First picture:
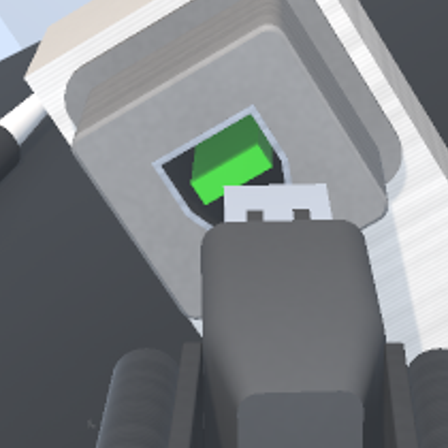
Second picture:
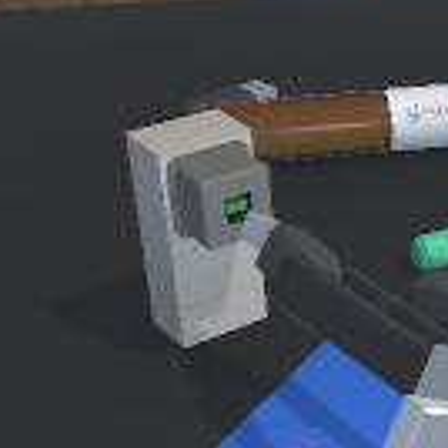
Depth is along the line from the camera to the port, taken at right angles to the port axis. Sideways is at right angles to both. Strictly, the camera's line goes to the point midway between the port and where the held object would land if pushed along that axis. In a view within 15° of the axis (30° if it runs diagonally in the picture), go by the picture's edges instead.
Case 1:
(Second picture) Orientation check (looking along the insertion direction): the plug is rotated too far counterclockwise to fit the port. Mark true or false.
False
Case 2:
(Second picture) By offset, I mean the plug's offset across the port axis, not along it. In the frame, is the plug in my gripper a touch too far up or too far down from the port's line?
down
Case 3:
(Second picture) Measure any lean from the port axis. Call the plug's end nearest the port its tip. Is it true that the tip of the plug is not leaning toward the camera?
No
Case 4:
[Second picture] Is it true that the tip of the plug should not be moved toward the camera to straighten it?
Yes
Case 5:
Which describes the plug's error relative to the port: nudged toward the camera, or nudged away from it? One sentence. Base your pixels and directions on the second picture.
It's nudged away from the camera.
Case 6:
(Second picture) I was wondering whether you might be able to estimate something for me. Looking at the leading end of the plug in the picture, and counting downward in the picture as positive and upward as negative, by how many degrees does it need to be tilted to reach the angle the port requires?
+3.6°
